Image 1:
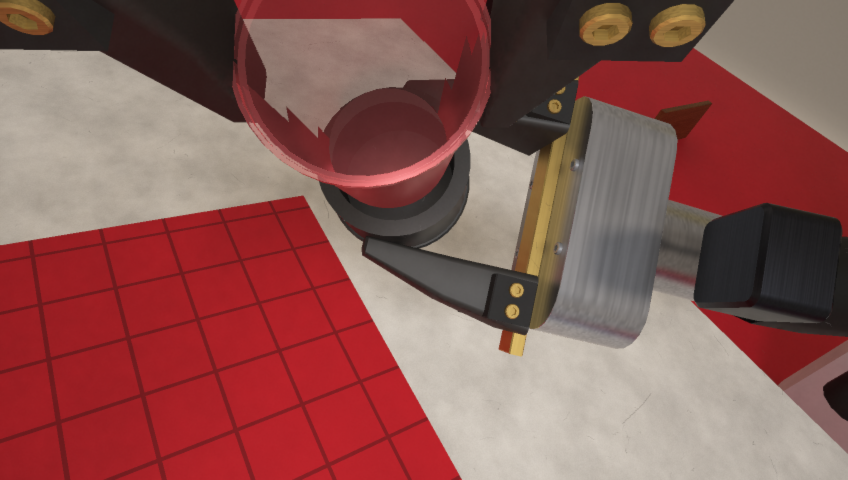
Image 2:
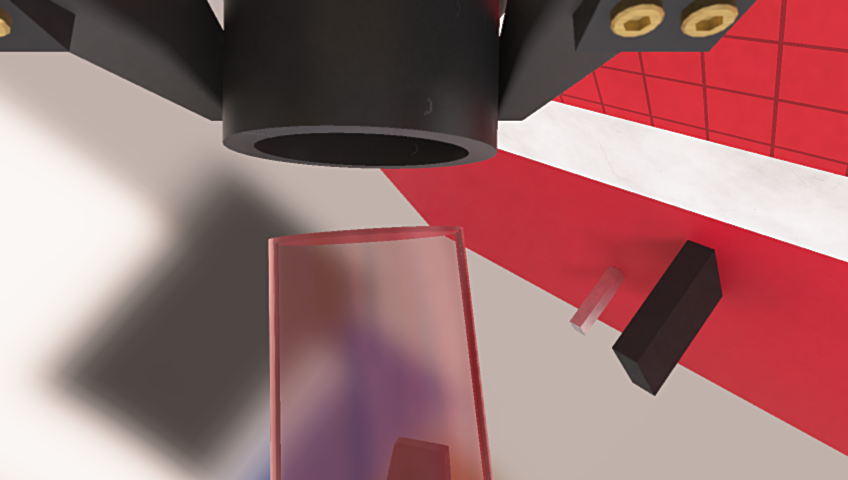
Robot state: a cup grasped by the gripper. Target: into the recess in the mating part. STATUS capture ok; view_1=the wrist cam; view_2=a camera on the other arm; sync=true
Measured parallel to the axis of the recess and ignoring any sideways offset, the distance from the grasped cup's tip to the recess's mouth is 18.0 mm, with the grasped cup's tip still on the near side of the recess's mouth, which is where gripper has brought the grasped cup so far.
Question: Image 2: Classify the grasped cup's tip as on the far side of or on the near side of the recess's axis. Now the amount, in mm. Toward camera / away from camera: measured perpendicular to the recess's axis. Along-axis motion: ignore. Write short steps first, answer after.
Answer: Image 2: tip at [367, 234], recess at [364, 152]
Image 1: tip at [388, 146], recess at [393, 159]
Let g be the gap along the axis, d the offset away from image 2's camera, and s the offset to the right in image 2
s ≈ 1.1 mm
In image 2 it looks 17.8 mm out along the axis: 0.99 g + 0.15 d = 17.8
In image 1 it looks -0.4 mm across the axis (right is positive): -0.81 d - 0.58 s = -0.4
Solving: g = 18.0 mm, d = -0.3 mm
Answer: 0.3 mm to the near side
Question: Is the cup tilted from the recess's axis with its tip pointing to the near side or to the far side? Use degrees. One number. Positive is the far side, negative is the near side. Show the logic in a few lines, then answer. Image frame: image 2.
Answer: Tip at [367, 234]
50 mm back along its center line: [382, 463]
If it were straight, that would be at [364, 459]
The difference has a component of 6.3 px to the near side
At about 2.05 px/mm, that's 6.3 / 2.05 = 3.1 mm
Its tail end leans asin(3.1 / 50) = 4° that way, so its tip points to the far side
Answer: 4
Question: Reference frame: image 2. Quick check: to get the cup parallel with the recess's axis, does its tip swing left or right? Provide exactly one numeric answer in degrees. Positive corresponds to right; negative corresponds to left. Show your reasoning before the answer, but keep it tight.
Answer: Tip at [367, 234]
50 mm back along its center line: [382, 463]
If it were straight, that would be at [364, 459]
The difference has a component of 18.3 px right
At about 4.57 px/mm, that's 18.3 / 4.57 = 4.0 mm
Its tail end leans asin(4.0 / 50) = 5° that way, so its tip points left
Answer: 5
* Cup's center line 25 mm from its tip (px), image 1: [382, 126]
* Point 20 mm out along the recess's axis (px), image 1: [388, 141]
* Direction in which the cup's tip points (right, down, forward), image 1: [0.00, 0.06, 1.00]
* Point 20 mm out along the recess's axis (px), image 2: [362, 243]
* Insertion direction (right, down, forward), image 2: [0.02, -1.00, -0.02]
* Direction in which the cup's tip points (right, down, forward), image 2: [-0.07, -1.00, 0.03]
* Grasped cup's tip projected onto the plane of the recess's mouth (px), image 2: [368, 152]
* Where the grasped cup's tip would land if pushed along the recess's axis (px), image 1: [393, 162]
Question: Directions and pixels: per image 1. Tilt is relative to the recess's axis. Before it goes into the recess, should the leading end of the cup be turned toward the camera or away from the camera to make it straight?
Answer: toward
